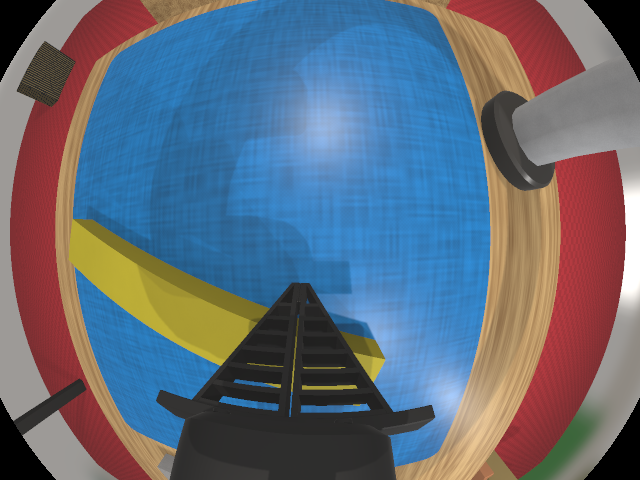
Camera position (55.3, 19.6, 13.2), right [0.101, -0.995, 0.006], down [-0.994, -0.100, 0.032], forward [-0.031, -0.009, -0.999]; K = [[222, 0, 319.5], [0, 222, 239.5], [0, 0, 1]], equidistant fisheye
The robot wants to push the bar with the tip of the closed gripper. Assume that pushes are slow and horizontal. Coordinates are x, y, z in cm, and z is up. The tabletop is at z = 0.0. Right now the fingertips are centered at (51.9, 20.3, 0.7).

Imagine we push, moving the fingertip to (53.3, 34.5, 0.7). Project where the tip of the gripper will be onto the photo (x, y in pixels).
(124, 241)

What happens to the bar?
It slides along with almost no turn.

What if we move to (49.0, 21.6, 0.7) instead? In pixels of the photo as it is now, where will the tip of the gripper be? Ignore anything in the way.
(277, 331)
